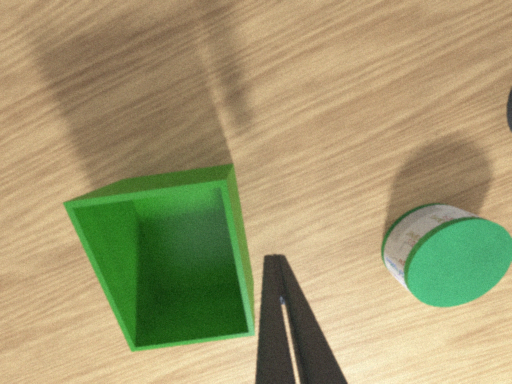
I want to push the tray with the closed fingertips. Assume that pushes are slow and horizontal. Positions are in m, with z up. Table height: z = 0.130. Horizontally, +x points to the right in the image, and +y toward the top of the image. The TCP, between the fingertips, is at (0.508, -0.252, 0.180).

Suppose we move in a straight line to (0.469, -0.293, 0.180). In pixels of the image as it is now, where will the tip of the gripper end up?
(220, 304)

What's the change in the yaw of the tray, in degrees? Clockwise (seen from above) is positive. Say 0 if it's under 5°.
24

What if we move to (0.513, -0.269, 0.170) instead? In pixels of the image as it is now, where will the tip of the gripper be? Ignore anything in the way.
(279, 267)

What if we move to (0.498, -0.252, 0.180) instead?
(259, 257)
